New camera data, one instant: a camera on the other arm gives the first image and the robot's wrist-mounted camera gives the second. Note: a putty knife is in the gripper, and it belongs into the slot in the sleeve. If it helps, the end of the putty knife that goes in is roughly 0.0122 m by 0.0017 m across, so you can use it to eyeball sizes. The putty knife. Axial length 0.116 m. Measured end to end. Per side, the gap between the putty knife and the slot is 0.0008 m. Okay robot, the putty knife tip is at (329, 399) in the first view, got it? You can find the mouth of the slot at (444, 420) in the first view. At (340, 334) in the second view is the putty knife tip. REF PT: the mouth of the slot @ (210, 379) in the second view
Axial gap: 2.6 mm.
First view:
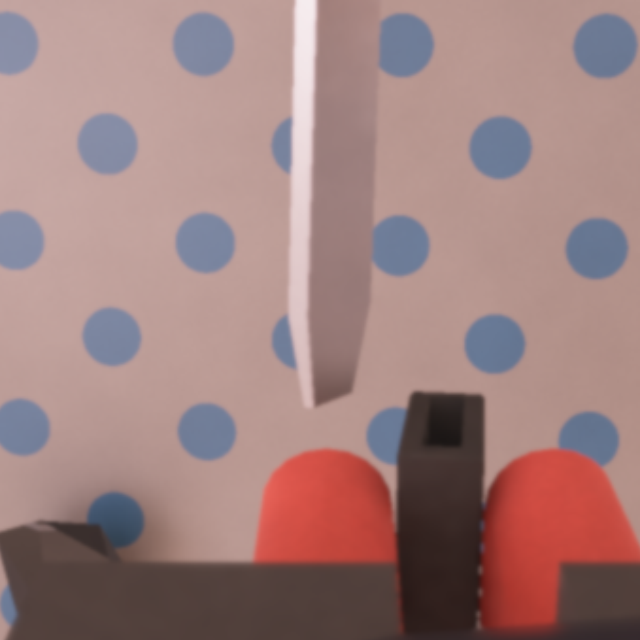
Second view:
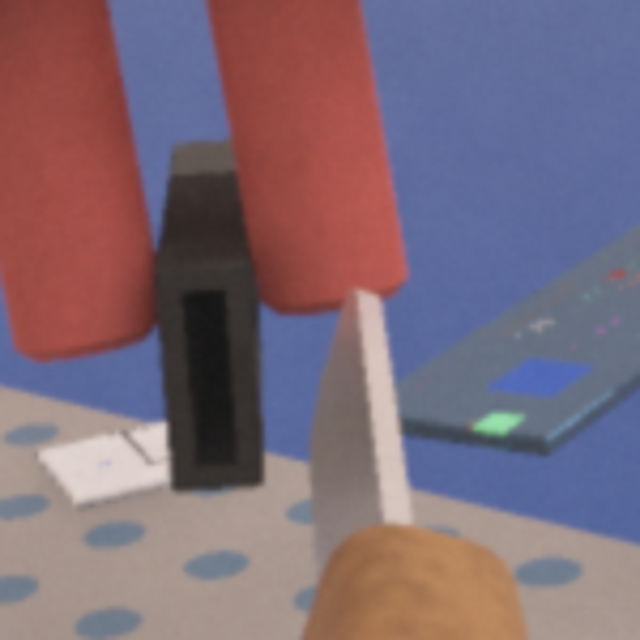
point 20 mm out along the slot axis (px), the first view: (451, 197)
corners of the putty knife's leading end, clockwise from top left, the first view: (304, 407), (343, 391), (352, 393), (313, 408)
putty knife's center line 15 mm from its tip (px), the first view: (334, 226)
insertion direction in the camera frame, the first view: [-0.01, 0.97, 0.24]
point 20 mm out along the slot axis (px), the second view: (206, 456)
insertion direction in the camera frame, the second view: [0.01, -0.28, 0.96]
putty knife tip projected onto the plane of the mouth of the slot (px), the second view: (338, 325)
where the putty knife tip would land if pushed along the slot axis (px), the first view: (328, 427)

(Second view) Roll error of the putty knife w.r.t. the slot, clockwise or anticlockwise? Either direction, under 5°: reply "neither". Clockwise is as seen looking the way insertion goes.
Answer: clockwise

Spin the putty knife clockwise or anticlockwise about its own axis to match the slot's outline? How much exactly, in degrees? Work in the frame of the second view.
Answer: 20° anticlockwise

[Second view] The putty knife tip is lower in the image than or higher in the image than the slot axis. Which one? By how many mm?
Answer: 4 mm higher

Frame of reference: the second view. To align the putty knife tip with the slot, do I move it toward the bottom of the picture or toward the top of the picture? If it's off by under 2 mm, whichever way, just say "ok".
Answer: down

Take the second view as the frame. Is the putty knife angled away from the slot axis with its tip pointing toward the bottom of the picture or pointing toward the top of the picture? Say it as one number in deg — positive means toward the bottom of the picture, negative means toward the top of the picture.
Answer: -6

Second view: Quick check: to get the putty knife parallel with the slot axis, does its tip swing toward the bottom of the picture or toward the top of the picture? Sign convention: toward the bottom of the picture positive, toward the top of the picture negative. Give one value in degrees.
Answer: 6

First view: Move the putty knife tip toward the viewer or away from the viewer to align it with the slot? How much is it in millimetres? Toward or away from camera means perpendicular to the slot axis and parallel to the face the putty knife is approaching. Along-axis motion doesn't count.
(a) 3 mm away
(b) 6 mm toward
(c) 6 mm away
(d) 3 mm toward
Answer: a

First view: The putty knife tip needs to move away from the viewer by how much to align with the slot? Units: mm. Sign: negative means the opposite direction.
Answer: 3
